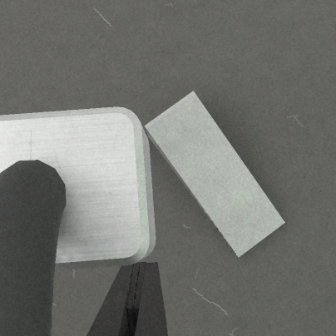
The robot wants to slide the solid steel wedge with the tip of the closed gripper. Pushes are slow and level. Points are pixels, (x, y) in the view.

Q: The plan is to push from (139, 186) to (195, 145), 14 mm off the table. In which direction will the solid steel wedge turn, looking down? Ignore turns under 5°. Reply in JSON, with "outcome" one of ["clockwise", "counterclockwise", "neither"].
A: {"outcome": "clockwise"}
